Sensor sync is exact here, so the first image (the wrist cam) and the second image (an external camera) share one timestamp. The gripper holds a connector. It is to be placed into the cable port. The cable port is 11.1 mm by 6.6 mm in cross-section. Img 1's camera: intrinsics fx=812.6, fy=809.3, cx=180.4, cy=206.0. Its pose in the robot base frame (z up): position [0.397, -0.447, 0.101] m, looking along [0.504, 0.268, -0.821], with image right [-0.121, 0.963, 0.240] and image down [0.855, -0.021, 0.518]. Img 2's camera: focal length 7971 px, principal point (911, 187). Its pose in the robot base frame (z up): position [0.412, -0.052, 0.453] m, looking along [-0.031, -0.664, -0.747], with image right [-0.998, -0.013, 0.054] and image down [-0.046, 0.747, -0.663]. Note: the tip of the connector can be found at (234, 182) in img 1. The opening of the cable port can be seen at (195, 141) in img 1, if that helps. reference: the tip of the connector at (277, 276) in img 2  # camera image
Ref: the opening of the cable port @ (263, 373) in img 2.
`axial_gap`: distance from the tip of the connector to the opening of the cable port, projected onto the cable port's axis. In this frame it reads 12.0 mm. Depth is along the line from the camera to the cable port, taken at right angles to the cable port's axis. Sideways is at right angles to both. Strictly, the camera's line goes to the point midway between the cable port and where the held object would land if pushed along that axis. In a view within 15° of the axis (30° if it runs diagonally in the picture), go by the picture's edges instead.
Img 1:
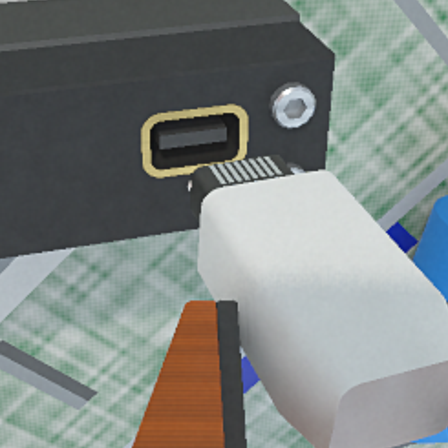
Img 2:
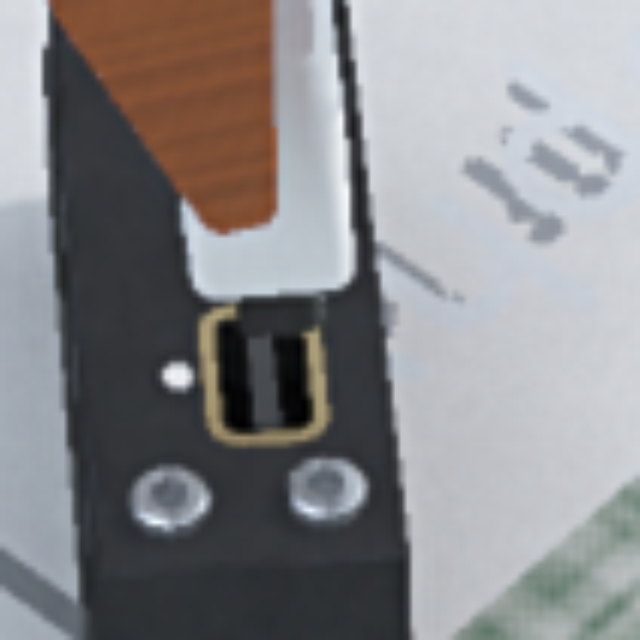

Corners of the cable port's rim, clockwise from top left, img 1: (149, 122), (240, 111), (238, 159), (151, 171)
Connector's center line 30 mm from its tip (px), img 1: (381, 384)
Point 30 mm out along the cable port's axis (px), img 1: (280, 292)
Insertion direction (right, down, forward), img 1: [-0.24, -0.52, 0.82]
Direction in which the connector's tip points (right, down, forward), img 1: [-0.34, -0.56, 0.76]
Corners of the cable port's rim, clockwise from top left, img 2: (211, 317), (303, 312), (316, 430), (222, 436)
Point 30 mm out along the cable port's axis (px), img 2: (260, 90)
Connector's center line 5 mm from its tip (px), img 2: (272, 235)
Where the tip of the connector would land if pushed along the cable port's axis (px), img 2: (278, 386)
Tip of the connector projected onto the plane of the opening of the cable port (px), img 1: (205, 132)

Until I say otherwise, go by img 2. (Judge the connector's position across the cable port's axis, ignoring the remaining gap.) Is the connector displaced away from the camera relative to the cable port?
No

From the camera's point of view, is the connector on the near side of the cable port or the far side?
The near side.

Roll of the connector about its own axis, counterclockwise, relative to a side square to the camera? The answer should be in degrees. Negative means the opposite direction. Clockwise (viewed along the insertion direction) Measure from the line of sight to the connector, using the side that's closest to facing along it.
-3

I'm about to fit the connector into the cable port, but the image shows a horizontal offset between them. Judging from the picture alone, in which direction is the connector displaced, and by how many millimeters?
Right, 1.1 mm.

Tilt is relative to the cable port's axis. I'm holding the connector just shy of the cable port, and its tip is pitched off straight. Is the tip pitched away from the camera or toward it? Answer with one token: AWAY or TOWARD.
AWAY

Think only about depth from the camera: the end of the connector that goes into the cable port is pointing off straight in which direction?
Away from the camera
